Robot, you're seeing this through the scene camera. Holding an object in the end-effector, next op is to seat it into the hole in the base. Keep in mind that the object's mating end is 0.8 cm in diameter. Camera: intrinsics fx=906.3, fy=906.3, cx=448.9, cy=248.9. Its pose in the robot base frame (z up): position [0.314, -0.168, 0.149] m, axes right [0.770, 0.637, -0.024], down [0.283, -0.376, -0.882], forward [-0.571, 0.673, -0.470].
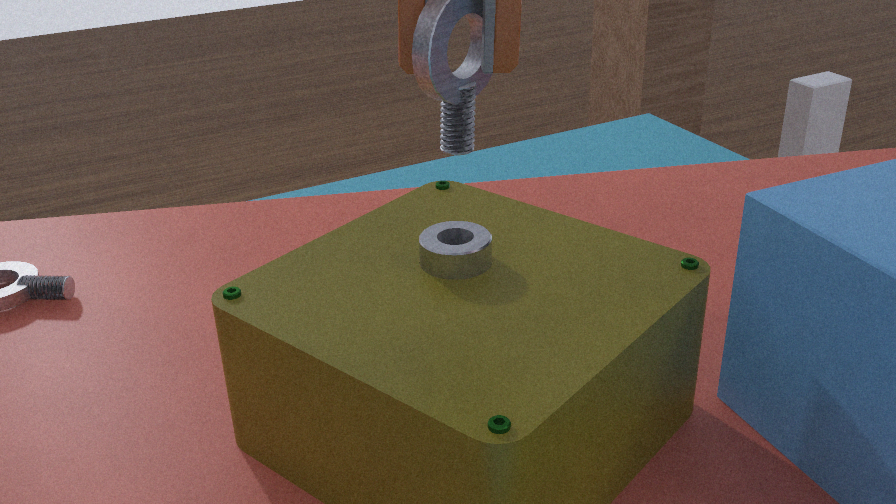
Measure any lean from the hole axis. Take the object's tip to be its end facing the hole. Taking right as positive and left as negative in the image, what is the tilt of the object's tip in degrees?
-2°
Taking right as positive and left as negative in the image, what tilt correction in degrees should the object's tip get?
2°
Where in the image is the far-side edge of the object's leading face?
(456, 143)
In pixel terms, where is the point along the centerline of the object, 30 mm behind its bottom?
(459, 17)
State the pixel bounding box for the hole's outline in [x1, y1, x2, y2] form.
[436, 228, 473, 245]
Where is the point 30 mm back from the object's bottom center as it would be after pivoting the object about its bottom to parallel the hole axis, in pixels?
(454, 17)
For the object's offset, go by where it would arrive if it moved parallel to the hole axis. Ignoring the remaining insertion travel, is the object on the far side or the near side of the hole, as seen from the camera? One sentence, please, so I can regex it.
It is on the near side.
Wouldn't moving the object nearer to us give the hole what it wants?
No
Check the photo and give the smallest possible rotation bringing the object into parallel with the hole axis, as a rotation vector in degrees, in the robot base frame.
[2, -2, 0]
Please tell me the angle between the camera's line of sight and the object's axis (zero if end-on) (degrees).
68°
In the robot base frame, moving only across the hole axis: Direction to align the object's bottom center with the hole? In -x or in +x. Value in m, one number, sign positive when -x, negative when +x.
0.0015
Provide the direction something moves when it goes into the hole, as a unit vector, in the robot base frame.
[0.00, 0.00, -1.00]
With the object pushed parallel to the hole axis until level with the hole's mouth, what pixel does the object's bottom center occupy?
(459, 238)
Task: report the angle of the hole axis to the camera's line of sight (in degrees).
63°
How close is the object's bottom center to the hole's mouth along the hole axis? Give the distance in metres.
0.0230 m
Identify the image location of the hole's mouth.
(455, 236)
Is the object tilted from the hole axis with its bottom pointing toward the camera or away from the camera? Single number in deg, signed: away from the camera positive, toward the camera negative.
0
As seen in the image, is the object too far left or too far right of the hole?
Too far right
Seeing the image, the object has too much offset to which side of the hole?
The right
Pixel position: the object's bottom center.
(457, 149)
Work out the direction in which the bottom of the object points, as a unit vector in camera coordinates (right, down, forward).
[-0.02, 0.88, 0.47]
